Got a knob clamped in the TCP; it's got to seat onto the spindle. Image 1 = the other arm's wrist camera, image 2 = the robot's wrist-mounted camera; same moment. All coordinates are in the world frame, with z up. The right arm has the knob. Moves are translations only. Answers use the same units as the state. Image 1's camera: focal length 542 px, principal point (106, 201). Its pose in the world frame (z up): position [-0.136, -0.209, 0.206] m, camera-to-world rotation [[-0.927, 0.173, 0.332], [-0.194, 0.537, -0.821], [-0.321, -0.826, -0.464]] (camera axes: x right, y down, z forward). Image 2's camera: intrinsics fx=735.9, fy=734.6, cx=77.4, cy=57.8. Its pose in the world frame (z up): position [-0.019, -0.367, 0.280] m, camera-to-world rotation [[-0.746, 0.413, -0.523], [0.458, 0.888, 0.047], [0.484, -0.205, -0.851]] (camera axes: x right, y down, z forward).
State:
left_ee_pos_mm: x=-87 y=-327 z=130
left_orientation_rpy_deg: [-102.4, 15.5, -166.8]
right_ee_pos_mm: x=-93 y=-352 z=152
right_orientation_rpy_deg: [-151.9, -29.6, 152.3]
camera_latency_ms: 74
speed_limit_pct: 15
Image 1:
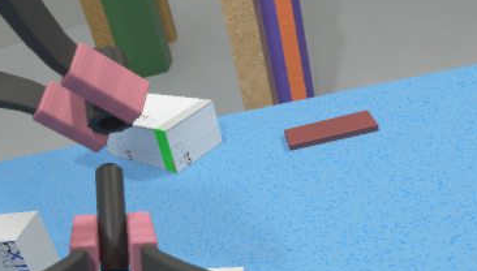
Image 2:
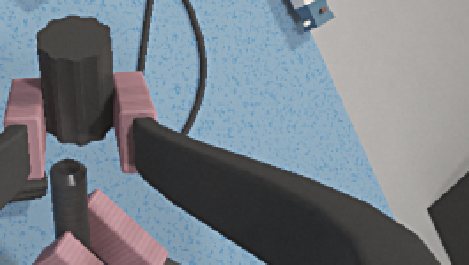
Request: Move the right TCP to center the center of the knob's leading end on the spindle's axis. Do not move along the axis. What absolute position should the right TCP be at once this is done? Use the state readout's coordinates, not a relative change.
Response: x=-91 y=-353 z=150

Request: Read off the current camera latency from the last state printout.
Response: 74 ms

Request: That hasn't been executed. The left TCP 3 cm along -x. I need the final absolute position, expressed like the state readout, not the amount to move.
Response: x=-117 y=-327 z=130
